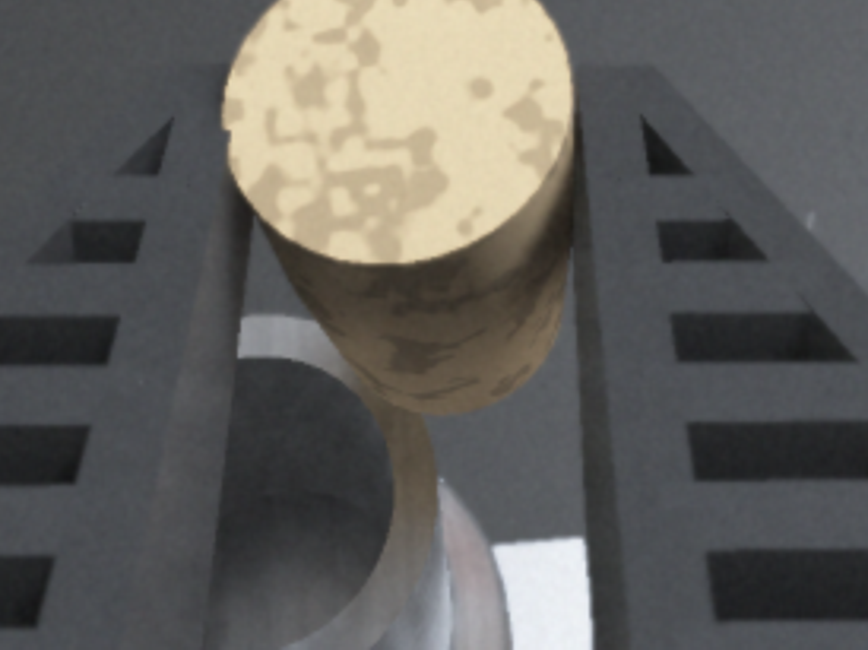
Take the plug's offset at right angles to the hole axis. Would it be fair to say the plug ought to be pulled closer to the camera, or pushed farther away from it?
pulled
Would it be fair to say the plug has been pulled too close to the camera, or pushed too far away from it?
pushed
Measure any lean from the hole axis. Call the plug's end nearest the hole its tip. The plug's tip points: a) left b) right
b
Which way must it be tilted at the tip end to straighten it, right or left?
left
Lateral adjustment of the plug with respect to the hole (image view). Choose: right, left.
Left
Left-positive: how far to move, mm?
14.5 mm
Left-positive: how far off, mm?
-14.5 mm
